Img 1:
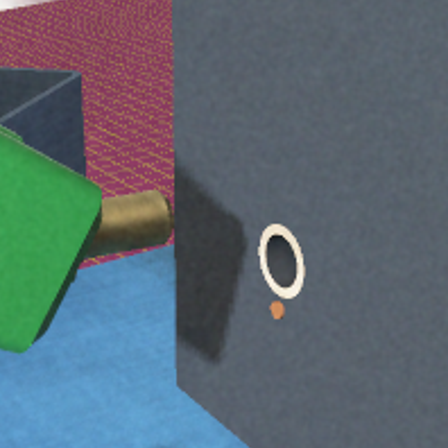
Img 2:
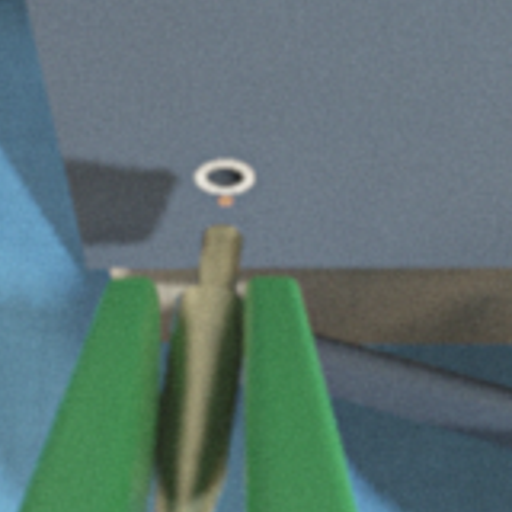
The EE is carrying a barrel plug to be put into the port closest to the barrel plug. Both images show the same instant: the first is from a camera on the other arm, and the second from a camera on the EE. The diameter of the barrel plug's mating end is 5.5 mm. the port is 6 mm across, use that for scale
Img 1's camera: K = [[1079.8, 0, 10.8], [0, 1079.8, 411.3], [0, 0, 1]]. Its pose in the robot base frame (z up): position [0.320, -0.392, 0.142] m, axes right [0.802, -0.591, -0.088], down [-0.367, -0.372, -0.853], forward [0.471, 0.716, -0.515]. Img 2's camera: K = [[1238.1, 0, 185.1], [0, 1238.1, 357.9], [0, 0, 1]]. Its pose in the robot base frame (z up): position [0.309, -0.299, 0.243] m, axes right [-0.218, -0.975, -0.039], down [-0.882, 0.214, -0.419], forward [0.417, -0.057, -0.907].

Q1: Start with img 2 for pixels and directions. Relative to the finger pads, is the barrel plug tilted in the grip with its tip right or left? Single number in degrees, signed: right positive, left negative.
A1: +7
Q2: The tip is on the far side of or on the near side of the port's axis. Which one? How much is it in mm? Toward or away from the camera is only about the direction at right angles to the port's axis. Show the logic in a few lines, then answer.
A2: Img 2: tip at (224, 231), port at (224, 177)
Img 1: tip at (166, 215), port at (281, 261)
Let g be the gap along the axis, d the offset away from img 2's camera, and s the offset to the right in img 2
s ≈ 0.0 mm
In img 2 it looks 7.1 mm out along the axis: 0.84 g + 0.55 d = 7.1
In img 1 it looks -7.4 mm across the axis (down is positive): 0.87 d + 0.49 s = -7.4
Solving: g = 14.0 mm, d = -8.5 mm
So: 8.5 mm to the near side
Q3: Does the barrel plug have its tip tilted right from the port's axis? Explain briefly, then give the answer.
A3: Tip at (224, 231)
30 mm back along its center line: (192, 441)
If it were straight, that would be at (222, 443)
The difference has a component of 29.7 px left
At about 8.17 px/mm, that's 29.7 / 8.17 = 3.6 mm
Its back end leans asin(3.6 / 30) = 7° that way, so its tip points right
So: yes
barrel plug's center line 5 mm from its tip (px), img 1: (119, 224)
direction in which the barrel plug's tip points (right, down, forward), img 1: [0.96, -0.20, 0.19]
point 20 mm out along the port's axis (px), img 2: (223, 301)
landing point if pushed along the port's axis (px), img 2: (225, 143)
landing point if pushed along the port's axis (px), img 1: (285, 186)
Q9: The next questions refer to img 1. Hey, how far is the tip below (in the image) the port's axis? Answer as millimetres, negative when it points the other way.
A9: -7.5
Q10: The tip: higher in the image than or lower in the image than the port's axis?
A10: higher
